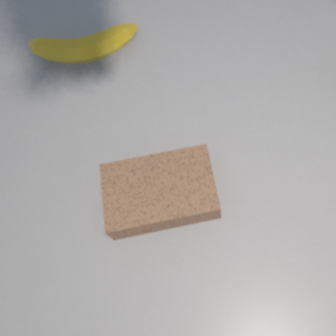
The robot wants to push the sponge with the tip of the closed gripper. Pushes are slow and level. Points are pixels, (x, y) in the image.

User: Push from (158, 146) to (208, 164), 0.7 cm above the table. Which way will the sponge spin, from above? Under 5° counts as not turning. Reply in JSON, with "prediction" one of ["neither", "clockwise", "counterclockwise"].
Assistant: {"prediction": "clockwise"}
